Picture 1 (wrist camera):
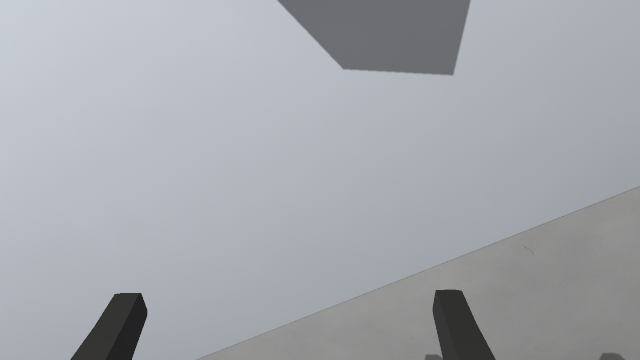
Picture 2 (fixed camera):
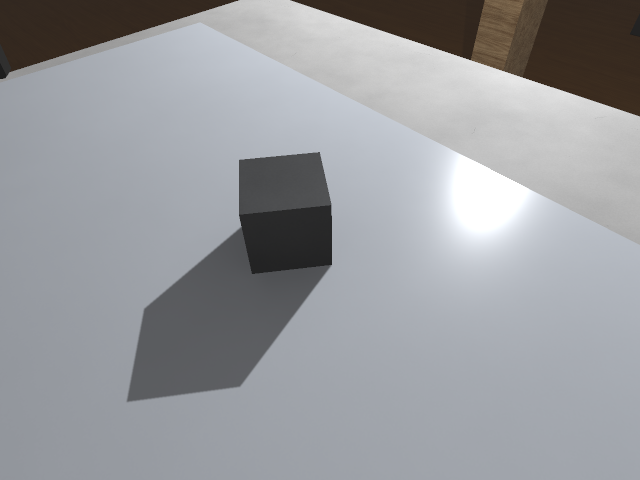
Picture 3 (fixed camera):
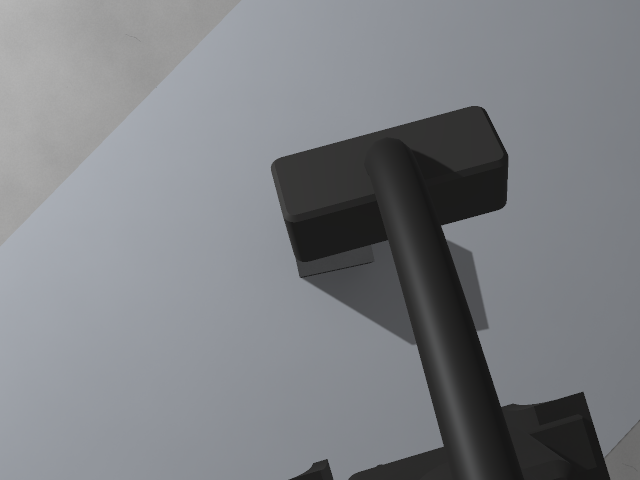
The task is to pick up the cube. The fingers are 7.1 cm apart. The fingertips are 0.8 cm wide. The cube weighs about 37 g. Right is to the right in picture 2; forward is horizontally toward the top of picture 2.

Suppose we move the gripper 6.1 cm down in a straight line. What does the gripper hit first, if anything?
Nothing
